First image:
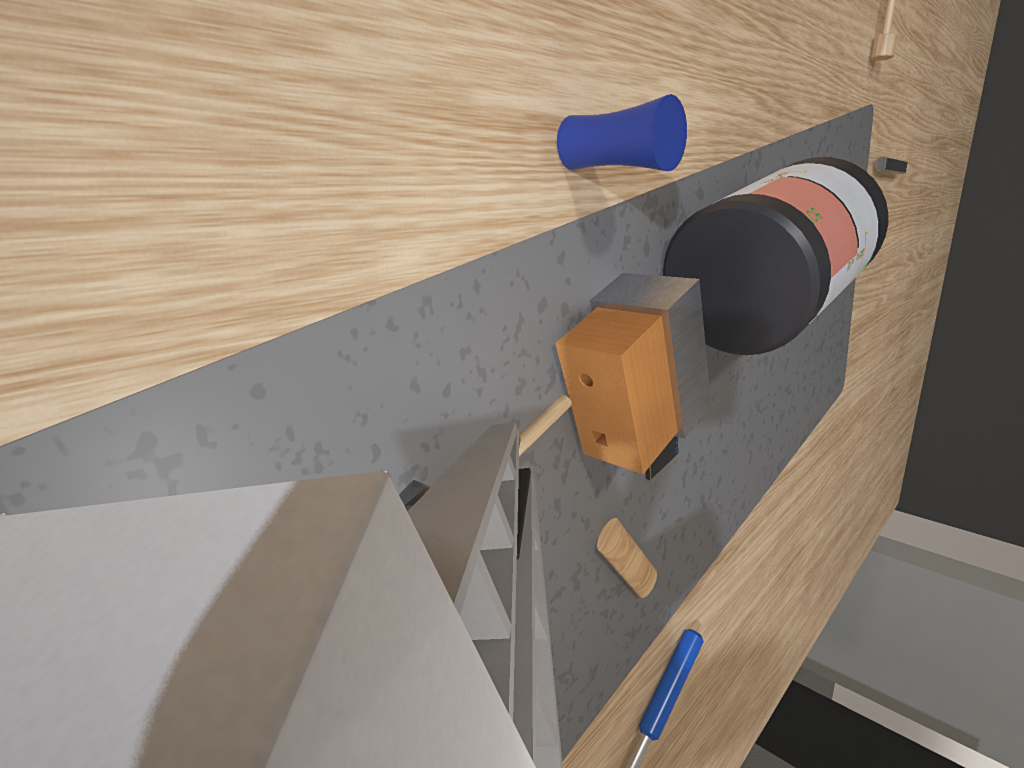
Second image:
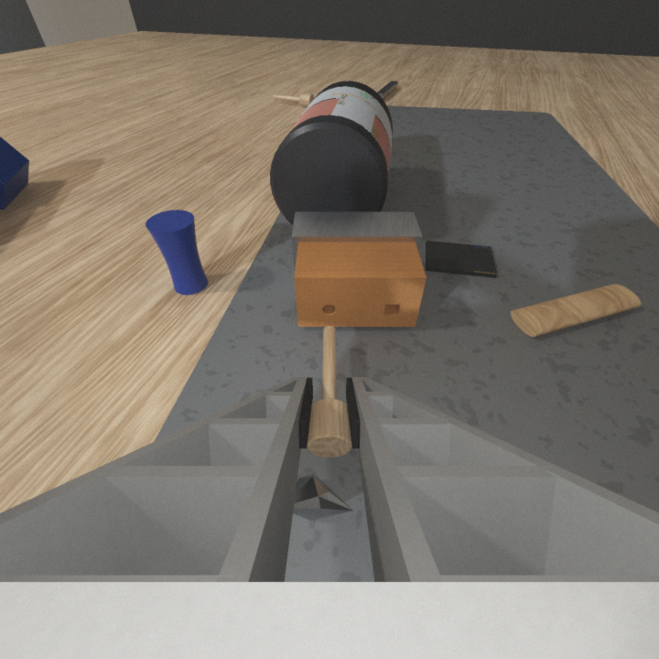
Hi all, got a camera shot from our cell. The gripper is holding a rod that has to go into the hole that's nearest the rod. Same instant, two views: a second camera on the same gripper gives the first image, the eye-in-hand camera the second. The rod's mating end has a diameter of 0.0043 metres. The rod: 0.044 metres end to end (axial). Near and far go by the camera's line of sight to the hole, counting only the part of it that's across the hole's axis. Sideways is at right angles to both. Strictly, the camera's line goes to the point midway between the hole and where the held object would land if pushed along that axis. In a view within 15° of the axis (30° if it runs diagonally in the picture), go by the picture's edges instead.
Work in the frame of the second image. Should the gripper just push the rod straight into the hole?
Yes. It's lined up and straight, so push it straight in.
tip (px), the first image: (565, 400)
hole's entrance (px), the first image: (586, 380)
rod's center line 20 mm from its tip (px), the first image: (523, 441)
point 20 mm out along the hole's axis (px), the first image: (546, 418)
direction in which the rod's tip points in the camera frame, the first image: [0.64, -0.55, 0.54]
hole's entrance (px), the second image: (329, 309)
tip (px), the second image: (329, 330)
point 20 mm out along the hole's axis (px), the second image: (329, 349)
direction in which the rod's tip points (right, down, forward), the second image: [0.00, -0.70, 0.71]
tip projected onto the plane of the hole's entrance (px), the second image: (329, 309)
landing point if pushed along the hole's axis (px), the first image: (586, 380)
